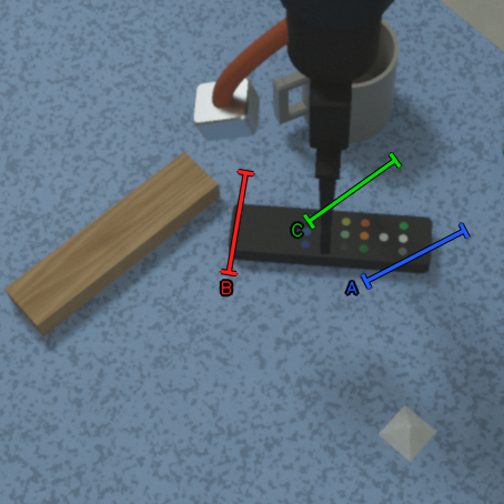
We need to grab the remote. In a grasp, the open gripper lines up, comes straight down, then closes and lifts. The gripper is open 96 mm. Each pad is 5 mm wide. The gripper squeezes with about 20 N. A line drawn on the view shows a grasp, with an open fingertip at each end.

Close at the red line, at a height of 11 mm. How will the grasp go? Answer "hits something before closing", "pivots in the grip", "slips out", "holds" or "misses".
holds
